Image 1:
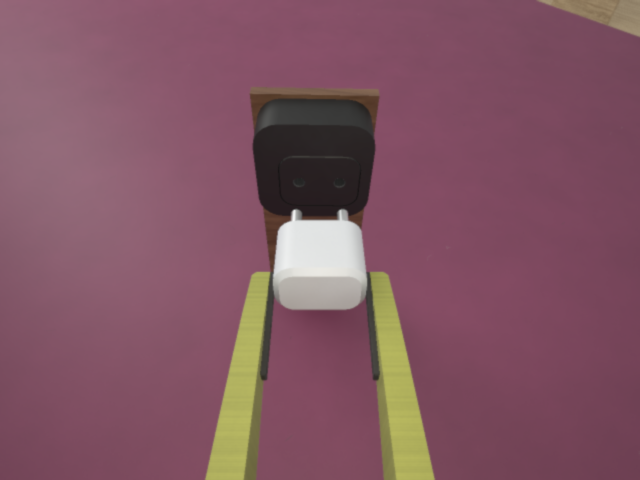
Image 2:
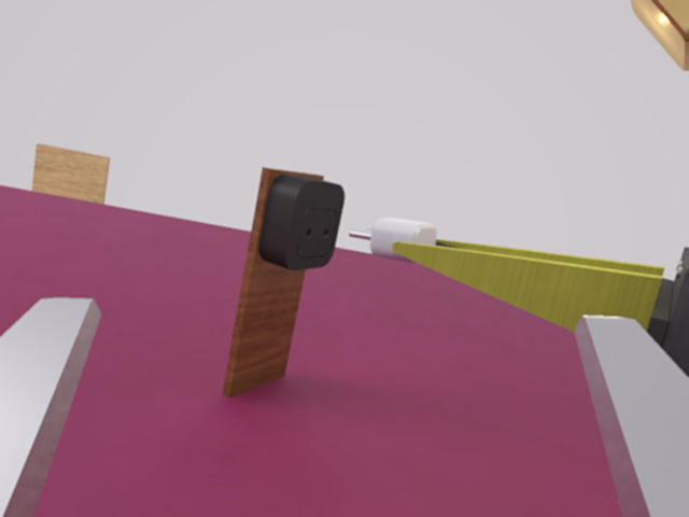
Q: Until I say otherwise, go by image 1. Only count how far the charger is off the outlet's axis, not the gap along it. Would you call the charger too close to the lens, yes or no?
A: Yes
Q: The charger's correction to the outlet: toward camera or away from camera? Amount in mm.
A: Away from camera, 7 mm.
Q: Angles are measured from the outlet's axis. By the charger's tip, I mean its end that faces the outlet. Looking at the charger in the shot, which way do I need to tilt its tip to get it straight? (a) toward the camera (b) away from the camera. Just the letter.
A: a
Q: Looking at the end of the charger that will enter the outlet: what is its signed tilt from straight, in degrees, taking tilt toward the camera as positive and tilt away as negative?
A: -6°
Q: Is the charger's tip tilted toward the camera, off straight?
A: No.
